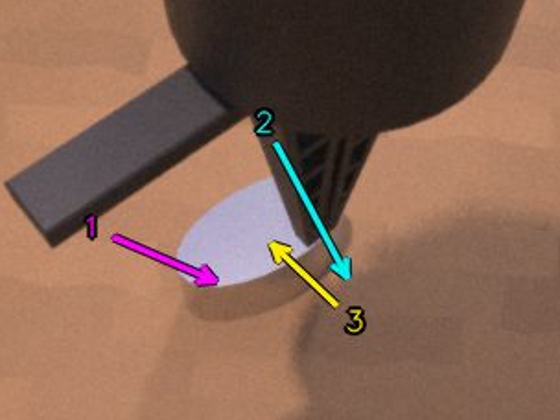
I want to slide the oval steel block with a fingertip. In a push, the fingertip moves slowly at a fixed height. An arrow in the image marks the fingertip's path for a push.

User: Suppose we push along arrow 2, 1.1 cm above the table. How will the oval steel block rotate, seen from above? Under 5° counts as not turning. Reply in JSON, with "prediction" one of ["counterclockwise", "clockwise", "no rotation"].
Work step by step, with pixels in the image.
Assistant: The push goes from (276, 144) to (346, 276).
In the image, it goes mostly down.
The center of mass is at (262, 248). Projected to the push's height, it's at (262, 256).
The push's line passes right of the center of mass.
Pushing down, right of the center of mass, turns it clockwise.
Answer: {"prediction": "clockwise"}
